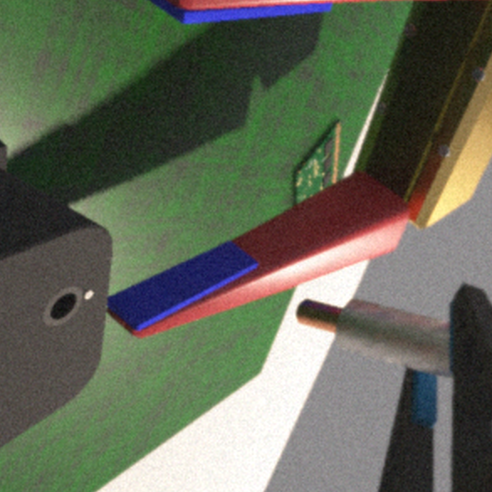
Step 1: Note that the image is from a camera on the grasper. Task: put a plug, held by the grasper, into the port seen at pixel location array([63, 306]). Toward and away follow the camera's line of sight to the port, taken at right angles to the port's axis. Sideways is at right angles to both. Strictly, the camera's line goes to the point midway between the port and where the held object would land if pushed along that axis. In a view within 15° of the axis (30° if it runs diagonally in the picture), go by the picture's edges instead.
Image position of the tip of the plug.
x=300, y=310
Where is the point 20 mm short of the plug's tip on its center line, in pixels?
x=389, y=334
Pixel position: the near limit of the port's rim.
x=54, y=302
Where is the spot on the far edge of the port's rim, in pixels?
x=72, y=309
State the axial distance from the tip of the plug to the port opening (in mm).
43.5
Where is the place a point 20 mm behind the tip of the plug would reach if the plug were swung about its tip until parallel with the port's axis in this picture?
x=384, y=357
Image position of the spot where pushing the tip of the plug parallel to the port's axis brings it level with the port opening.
x=129, y=214
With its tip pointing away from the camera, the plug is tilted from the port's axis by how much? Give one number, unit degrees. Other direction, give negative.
13
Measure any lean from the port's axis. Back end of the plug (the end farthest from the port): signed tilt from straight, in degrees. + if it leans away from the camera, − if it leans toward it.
-13°
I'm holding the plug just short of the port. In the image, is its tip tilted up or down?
Down
